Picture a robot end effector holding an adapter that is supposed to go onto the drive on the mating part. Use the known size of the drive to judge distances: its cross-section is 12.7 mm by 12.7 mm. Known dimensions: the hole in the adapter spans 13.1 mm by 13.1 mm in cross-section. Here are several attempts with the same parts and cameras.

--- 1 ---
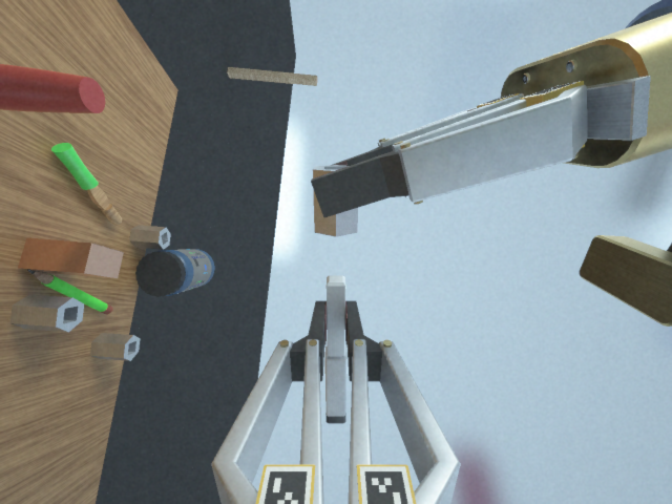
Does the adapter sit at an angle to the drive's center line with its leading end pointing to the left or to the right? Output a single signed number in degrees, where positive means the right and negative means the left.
0.0
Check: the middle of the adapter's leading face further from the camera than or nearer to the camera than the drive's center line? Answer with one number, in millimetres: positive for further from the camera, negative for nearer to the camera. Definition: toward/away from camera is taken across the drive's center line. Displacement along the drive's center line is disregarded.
0

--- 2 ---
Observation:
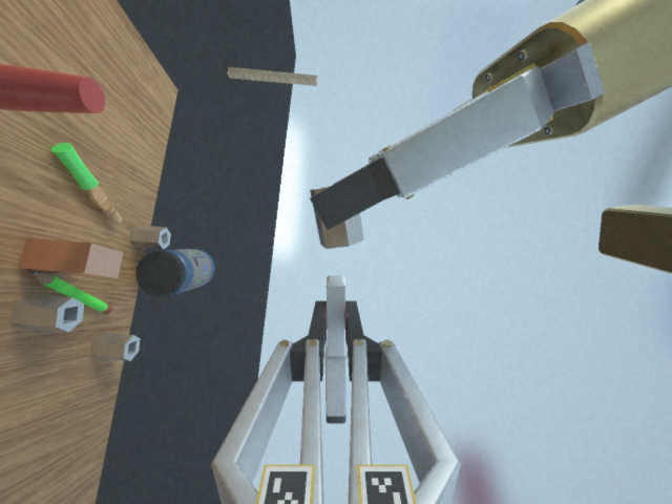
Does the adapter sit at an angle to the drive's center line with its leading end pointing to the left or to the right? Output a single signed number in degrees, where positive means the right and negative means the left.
10.2
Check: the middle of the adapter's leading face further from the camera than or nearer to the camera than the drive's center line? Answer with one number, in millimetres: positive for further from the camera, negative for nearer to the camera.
6

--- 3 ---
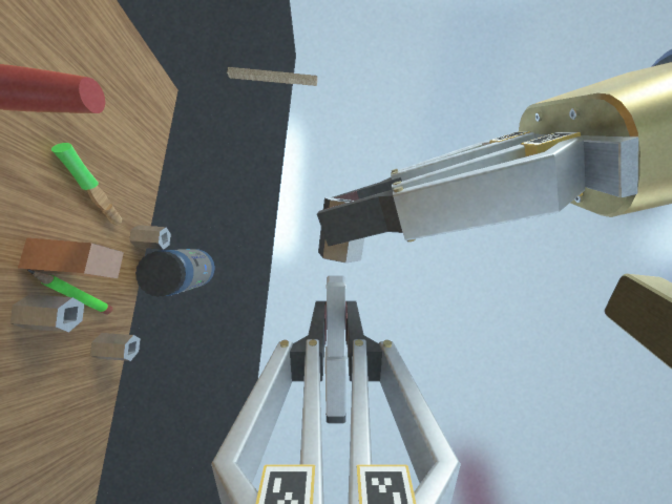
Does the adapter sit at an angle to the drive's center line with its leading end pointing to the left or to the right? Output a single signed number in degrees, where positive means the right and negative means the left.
-7.3
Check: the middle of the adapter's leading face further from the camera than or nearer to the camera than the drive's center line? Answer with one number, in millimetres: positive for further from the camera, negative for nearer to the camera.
4

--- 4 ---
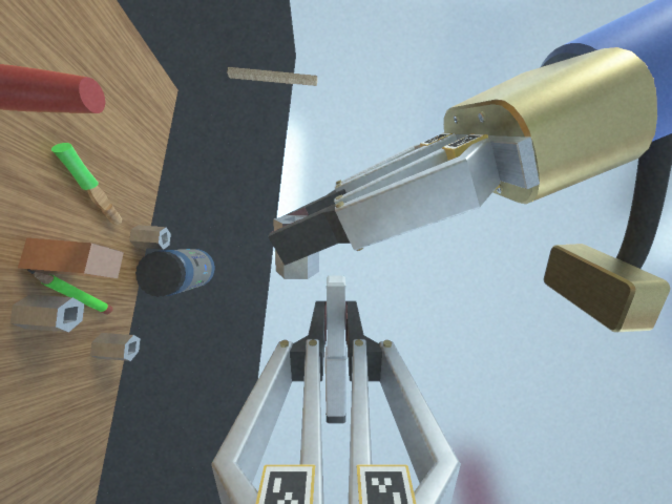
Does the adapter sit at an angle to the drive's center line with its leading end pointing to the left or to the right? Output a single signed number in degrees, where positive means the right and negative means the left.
-2.0
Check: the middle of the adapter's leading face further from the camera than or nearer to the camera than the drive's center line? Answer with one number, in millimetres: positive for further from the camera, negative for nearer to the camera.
8

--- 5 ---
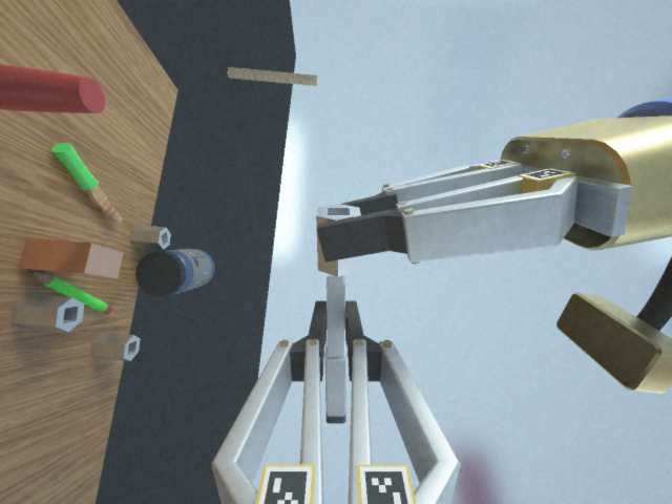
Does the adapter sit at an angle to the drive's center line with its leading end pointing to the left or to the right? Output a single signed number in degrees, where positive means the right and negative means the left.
0.0
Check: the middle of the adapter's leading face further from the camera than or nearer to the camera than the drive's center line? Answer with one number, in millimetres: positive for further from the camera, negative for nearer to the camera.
0

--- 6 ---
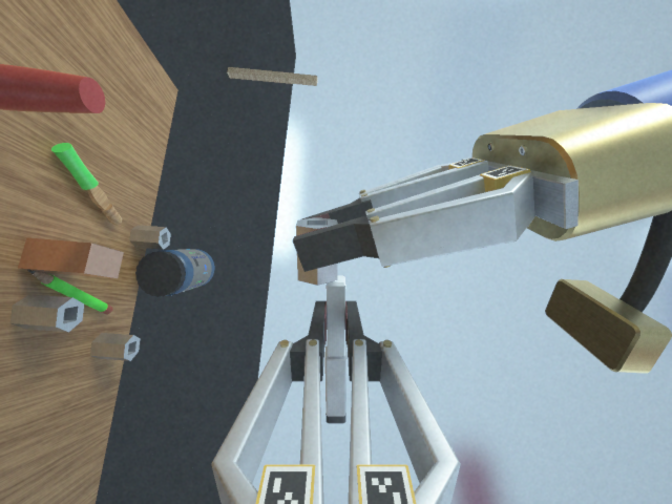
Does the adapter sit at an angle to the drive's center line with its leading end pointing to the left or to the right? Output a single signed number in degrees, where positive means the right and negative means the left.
-0.6
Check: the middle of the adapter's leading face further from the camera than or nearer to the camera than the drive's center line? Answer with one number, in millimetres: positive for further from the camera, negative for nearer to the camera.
2

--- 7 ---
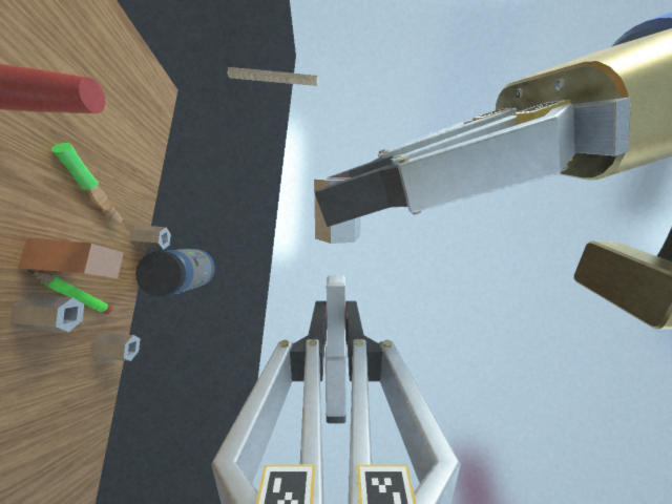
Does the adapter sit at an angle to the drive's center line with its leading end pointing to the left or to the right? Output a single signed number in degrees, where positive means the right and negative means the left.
-0.1
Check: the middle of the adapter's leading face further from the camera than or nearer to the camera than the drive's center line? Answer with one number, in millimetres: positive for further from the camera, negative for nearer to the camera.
3

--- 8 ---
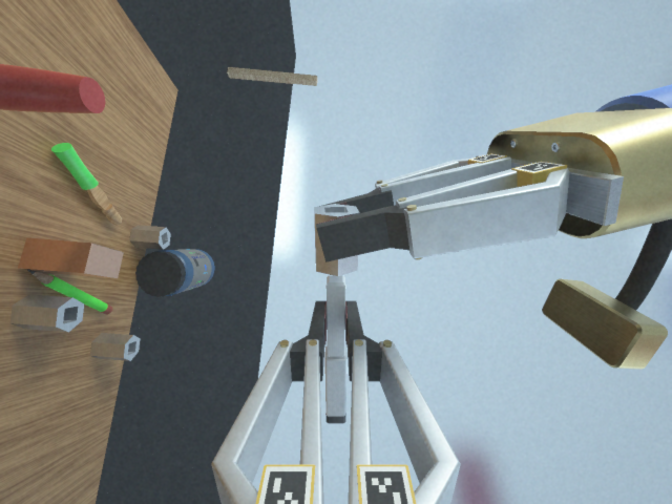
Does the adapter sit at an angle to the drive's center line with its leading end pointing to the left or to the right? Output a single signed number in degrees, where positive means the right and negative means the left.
0.0
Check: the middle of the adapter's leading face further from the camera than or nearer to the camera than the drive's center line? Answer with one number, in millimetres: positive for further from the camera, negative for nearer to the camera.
-4
